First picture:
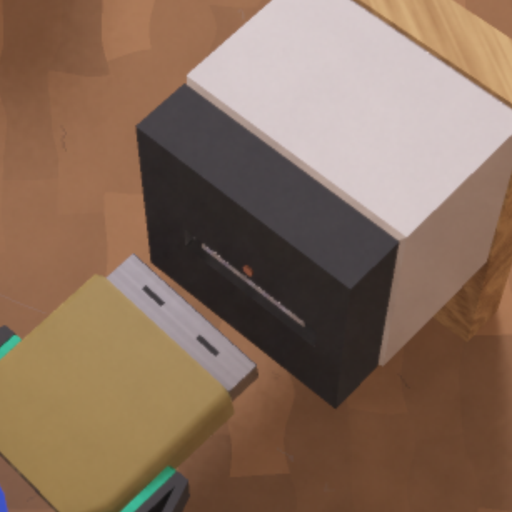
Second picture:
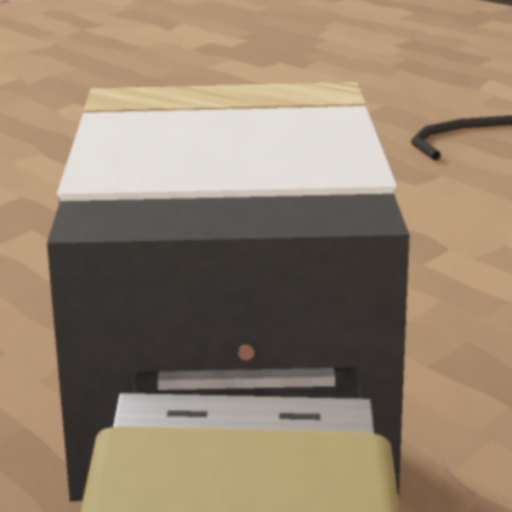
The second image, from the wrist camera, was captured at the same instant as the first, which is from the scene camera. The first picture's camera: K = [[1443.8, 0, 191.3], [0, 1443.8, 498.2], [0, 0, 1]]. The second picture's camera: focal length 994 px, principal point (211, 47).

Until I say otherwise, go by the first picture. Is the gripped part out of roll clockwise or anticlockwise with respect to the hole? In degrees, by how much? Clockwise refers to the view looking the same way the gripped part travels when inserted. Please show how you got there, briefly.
Across its leading end, its midline runs from (135, 259) to (258, 370)
Matched to the hole, that would run from (135, 259) to (258, 370)
So it's rolled about 0°
Final answer: 0 degrees

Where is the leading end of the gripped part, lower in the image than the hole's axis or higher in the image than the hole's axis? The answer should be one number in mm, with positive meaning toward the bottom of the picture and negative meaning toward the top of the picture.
-2.9

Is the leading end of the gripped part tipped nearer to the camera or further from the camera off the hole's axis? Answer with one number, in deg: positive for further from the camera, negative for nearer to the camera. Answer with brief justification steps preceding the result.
Leading end at (195, 313)
30 mm back along its center line: (59, 439)
If it were straight, that would be at (64, 438)
The difference has a component of 5.7 px further from the camera
At about 1.47 px/mm, that's 5.7 / 1.47 = 3.9 mm
Its rear end leans asin(3.9 / 30) = 7° that way, so its leading end points nearer to the camera
Final answer: -7

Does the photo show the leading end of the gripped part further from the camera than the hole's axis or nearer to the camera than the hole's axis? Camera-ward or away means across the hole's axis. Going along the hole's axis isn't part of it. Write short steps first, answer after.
The first picture: leading end at (195, 313), hole at (249, 287)
The second picture: leading end at (244, 409), hole at (246, 387)
Let g be the gap along the axis, d the offset away from the first picture's camera, and s the offset downward in the first picture
s ≈ -2.9 mm
In the first picture it looks 9.1 mm out along the axis: 0.92 g + 0.39 d = 9.1
In the second picture it looks 2.5 mm out along the axis: 0.61 g + 0.73 d + 0.33 s = 2.5
Solving: g = 12.2 mm, d = -5.5 mm
Final answer: Nearer
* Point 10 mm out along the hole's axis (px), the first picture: (208, 326)
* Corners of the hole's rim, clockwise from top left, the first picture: (184, 228), (316, 331), (315, 347), (185, 246)
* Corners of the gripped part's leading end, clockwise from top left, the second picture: (120, 392), (370, 397), (368, 427), (122, 421)
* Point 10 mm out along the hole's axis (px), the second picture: (249, 440)
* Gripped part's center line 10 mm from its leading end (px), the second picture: (241, 479)
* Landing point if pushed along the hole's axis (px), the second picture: (241, 347)
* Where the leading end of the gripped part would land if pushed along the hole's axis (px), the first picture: (246, 266)

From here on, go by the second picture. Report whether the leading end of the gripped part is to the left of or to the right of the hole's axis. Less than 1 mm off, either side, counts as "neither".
neither
